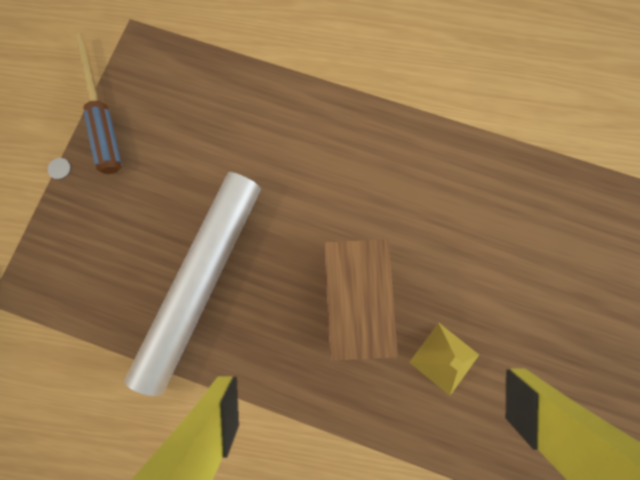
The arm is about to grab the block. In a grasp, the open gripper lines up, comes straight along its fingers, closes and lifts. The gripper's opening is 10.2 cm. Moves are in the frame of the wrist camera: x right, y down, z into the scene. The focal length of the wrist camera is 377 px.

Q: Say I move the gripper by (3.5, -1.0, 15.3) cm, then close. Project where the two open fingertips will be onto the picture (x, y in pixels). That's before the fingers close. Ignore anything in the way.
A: (324, 305) and (453, 301)

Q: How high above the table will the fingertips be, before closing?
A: 4.1 cm

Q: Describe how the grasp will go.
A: It's held firmly, and lifts cleanly.

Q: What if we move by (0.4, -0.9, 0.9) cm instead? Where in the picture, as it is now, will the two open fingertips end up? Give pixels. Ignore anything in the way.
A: (254, 368) and (505, 361)

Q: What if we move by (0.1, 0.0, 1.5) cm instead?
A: (248, 385) and (489, 378)
